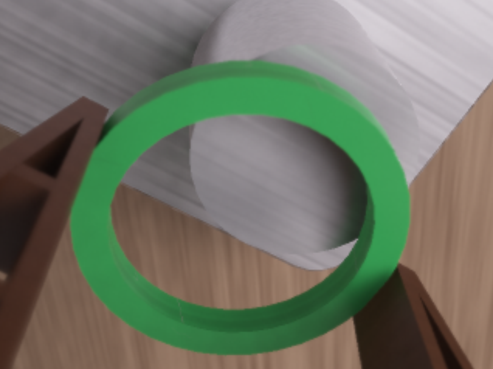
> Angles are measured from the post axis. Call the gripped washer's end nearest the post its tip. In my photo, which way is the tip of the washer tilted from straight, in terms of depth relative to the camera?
Toward the camera

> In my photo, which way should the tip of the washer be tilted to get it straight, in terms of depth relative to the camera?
Away from the camera

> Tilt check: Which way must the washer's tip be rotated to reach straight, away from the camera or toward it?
The tip must be rotated 4° away from the camera.

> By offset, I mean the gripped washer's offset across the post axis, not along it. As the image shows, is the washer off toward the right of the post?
No

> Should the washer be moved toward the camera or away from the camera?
toward the camera

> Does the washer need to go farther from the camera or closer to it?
Closer to the camera, by 4.5 mm.

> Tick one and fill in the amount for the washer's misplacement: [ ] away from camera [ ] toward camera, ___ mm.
Away from camera, 4.5 mm
